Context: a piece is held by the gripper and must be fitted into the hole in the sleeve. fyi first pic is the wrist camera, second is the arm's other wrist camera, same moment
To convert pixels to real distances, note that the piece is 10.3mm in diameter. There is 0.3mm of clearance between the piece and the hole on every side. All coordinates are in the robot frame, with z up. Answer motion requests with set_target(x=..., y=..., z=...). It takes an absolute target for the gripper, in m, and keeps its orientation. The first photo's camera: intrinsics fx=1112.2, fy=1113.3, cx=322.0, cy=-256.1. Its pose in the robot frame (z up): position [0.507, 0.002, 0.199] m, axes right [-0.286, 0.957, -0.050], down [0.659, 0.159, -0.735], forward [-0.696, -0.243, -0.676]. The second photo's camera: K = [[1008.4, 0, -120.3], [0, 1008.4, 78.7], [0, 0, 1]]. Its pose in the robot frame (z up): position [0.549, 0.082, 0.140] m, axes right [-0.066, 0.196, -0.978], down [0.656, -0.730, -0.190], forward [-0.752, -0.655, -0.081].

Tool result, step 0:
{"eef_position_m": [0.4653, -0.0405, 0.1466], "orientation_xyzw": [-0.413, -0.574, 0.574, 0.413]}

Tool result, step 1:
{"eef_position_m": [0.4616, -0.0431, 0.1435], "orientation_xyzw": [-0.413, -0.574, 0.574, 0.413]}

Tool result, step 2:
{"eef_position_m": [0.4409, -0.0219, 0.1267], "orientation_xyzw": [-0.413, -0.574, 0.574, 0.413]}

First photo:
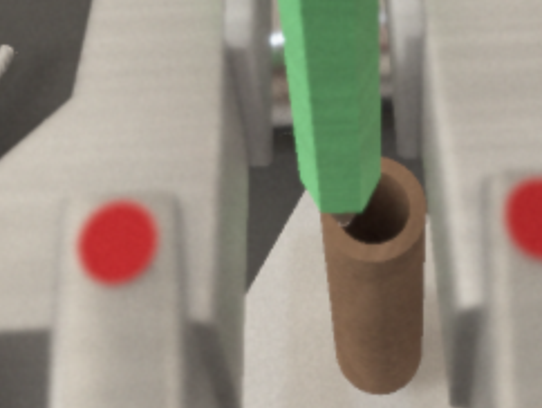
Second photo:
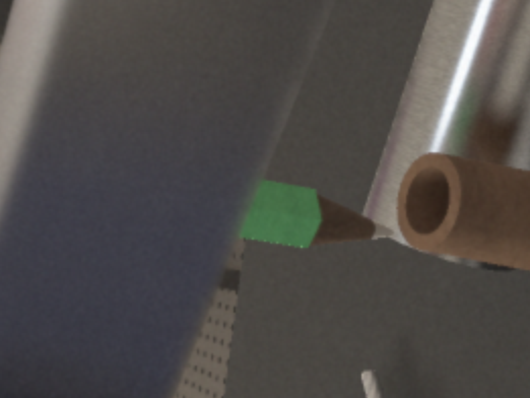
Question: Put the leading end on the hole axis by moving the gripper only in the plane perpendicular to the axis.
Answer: set_target(x=0.4347, y=-0.0195, z=0.1267)
